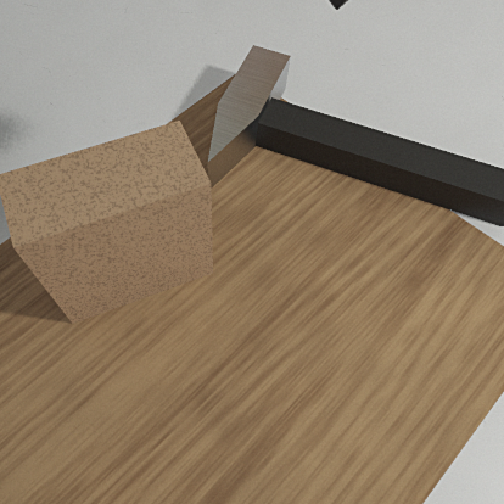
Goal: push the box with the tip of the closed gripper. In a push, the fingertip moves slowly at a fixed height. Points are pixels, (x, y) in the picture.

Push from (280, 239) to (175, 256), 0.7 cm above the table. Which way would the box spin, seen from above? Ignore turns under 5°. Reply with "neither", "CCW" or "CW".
neither
